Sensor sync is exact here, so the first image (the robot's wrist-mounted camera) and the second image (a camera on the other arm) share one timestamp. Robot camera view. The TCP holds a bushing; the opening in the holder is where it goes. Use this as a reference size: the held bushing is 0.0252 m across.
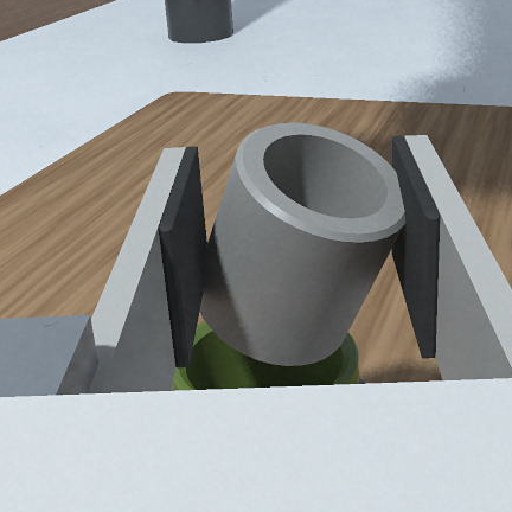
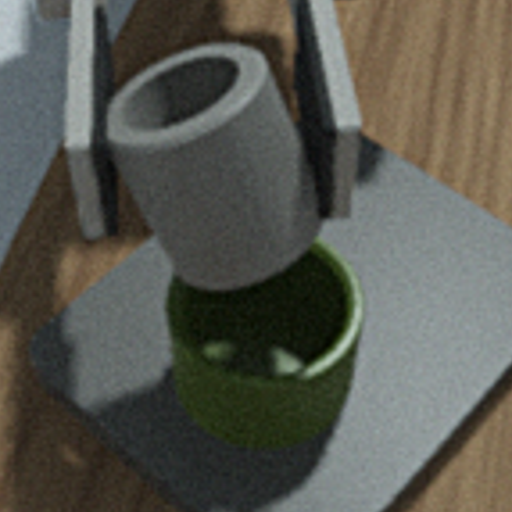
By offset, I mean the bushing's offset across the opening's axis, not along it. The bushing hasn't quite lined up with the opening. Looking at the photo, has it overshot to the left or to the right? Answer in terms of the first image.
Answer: It has overshot to the right.
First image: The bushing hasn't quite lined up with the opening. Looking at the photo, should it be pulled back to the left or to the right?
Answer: It should be pulled back to the left.
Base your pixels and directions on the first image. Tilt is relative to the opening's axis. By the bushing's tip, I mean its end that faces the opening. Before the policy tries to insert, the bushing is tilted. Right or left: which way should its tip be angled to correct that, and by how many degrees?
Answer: Right, 19 degrees
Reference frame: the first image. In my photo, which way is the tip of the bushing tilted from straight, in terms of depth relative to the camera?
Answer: Away from the camera
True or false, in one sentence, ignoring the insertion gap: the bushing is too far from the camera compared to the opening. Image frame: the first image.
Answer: False, it is not too far from the camera.
